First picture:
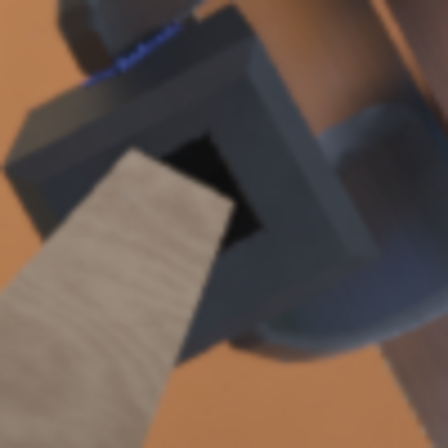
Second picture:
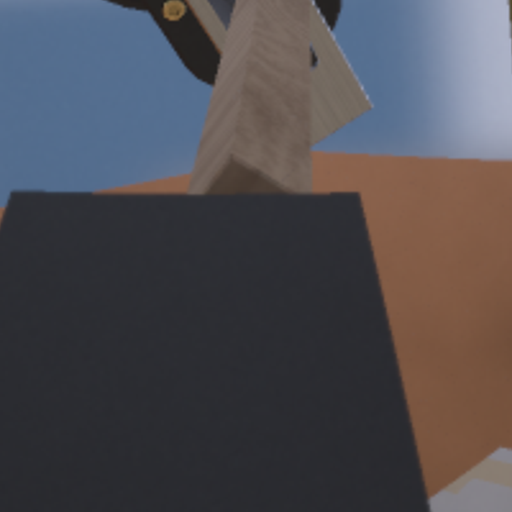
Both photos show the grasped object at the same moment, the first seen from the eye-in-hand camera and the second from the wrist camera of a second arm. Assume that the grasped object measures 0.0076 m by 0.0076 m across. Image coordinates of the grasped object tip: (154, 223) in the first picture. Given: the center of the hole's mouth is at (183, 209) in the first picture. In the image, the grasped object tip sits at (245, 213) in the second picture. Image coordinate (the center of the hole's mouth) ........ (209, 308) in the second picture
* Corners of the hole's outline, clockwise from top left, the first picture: (104, 187), (207, 132), (263, 230), (159, 284)
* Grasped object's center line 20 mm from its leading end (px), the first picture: (112, 294)
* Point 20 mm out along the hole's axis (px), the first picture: (192, 278)
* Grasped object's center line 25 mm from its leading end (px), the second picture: (260, 89)
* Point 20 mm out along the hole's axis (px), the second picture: (212, 150)
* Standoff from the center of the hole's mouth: 12 mm
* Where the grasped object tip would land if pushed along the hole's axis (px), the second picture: (248, 319)
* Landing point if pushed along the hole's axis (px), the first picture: (153, 186)

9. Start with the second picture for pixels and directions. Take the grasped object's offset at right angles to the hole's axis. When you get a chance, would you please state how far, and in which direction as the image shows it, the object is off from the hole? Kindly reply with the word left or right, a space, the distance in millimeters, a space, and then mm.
right 3 mm

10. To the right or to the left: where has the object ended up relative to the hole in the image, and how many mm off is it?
To the right, 3 mm

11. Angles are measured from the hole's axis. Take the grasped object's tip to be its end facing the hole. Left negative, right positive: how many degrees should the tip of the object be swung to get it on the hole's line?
4.9°

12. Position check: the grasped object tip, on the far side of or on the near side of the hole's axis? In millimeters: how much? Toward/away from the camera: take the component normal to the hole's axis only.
1 mm to the far side

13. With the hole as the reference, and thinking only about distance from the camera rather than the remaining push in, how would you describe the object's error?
Further from the camera than the target

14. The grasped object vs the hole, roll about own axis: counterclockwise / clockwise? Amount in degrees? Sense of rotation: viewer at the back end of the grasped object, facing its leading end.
33.3 degrees counterclockwise

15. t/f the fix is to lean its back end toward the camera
true

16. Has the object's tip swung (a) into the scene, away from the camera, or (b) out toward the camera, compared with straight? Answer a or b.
b
